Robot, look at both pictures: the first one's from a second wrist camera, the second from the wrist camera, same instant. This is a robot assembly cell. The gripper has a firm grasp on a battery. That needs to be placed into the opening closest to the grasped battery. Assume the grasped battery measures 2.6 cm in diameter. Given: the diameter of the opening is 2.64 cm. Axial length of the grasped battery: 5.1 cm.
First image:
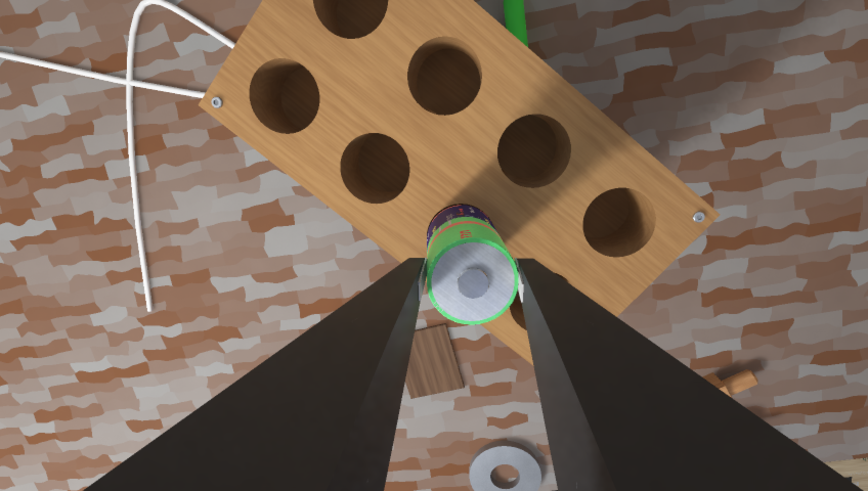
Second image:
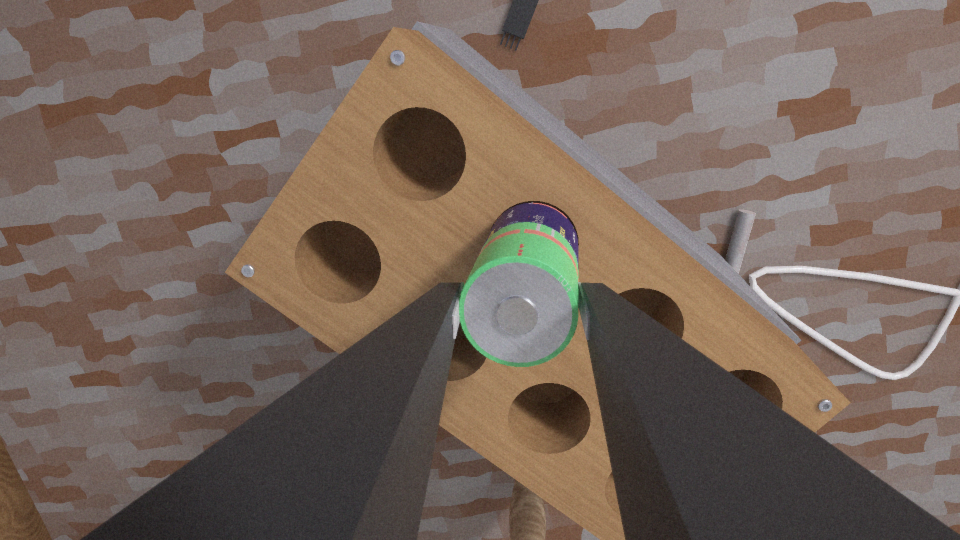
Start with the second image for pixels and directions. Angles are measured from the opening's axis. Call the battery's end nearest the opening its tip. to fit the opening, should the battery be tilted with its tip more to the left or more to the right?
left
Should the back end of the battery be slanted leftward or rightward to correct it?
It should be slanted rightward.
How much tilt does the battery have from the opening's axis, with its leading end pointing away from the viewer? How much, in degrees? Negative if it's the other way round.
1
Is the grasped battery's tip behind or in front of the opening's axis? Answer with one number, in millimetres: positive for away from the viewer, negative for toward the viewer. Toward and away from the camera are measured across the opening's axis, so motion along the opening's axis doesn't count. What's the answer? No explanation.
0.0
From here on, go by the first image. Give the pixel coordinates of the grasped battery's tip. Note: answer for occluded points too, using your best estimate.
x=461, y=238
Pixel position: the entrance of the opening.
x=460, y=237
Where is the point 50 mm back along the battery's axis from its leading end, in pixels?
x=472, y=282
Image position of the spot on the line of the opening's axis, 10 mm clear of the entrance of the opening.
x=460, y=244
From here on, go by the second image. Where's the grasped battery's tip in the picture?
x=532, y=246
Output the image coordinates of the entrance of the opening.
x=533, y=245
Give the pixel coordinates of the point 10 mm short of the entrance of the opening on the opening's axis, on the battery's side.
x=533, y=255
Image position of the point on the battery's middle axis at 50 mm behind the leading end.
x=517, y=314
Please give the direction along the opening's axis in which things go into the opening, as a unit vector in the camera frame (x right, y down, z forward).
[0.07, -0.33, 0.94]
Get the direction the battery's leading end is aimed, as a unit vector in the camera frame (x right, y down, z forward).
[0.16, -0.32, 0.93]
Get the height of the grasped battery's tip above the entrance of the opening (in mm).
1.1 mm
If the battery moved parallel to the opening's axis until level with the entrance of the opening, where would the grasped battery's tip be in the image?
x=532, y=245
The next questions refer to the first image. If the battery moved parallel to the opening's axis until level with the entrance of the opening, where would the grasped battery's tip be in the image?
x=461, y=237
